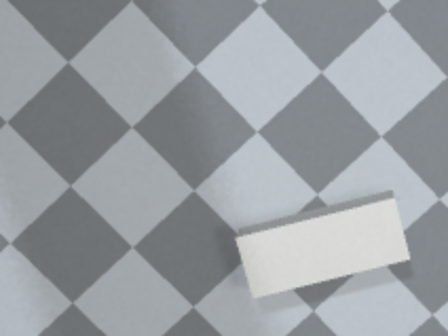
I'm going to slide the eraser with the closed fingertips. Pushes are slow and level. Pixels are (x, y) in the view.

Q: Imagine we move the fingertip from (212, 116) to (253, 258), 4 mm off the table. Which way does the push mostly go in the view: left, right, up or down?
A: down

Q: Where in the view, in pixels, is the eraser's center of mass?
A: (323, 243)

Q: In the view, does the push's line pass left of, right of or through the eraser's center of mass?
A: Left of it

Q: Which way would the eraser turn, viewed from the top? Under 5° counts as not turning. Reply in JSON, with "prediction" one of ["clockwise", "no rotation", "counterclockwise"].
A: {"prediction": "counterclockwise"}
